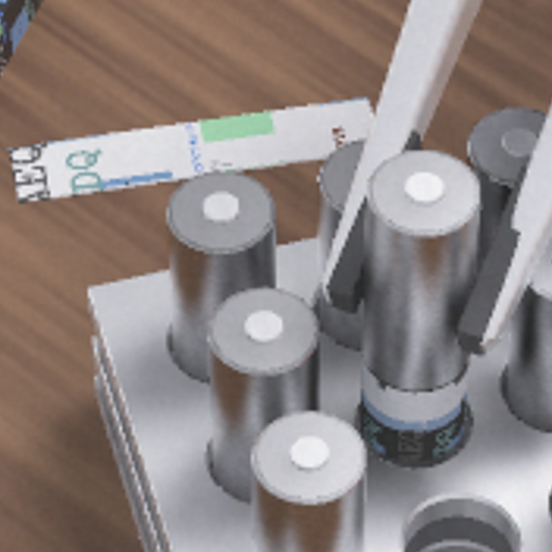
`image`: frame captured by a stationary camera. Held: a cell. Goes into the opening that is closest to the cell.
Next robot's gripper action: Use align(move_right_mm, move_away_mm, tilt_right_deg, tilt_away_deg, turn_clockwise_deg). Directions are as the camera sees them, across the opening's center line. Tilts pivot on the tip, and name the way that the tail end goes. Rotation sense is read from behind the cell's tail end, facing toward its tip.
align(0.3, -0.1, 0, 0, 0)
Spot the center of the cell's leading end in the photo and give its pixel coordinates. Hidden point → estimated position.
(412, 420)
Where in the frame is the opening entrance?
(414, 421)
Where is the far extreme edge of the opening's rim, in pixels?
(415, 377)
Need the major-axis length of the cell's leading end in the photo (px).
105 px
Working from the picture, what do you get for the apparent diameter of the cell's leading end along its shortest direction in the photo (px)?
84 px
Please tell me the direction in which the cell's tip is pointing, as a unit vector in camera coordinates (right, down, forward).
[-0.07, 0.64, 0.77]
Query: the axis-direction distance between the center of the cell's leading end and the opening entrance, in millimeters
0.2 mm
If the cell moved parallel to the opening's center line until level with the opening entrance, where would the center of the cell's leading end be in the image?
(412, 420)
